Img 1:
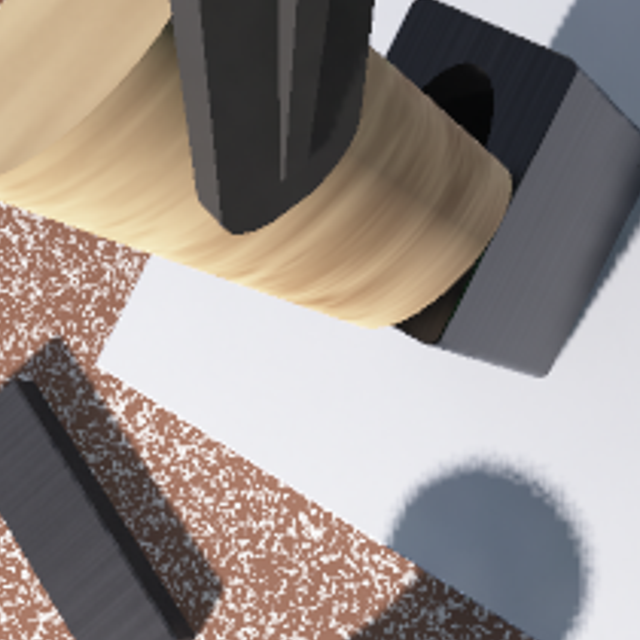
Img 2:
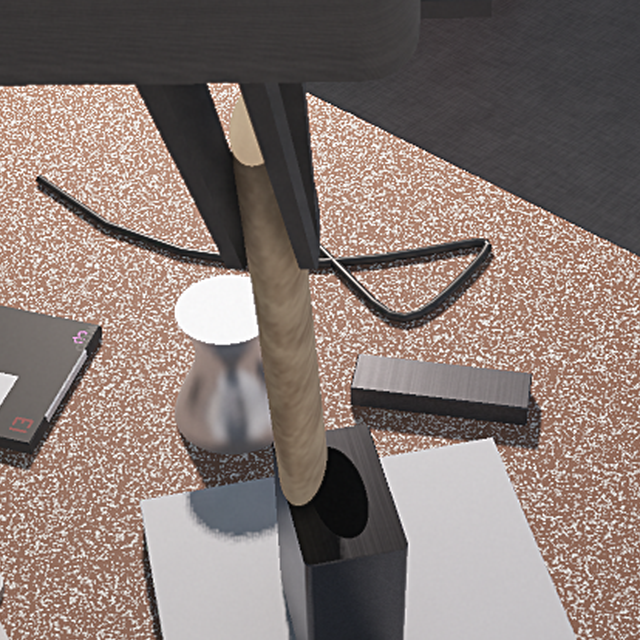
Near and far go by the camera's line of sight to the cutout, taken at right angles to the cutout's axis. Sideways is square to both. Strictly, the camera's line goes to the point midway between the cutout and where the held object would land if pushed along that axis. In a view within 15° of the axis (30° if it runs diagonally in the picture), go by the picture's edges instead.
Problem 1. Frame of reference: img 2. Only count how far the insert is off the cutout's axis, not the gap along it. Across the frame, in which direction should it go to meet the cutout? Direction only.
right
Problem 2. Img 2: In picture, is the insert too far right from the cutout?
No
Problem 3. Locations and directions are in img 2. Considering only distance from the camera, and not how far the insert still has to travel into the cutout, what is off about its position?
It is too far from the camera
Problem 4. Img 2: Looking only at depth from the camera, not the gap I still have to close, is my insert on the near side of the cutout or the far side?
It's on the far side.
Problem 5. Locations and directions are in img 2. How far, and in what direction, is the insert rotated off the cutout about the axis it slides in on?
17.2 degrees clockwise
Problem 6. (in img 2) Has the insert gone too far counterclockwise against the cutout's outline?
No
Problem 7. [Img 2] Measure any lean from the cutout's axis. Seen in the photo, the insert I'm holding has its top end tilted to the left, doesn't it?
Yes
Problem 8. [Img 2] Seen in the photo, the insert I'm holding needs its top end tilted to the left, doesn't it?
No
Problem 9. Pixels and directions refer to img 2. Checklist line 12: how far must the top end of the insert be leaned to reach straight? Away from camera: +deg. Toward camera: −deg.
2.2°
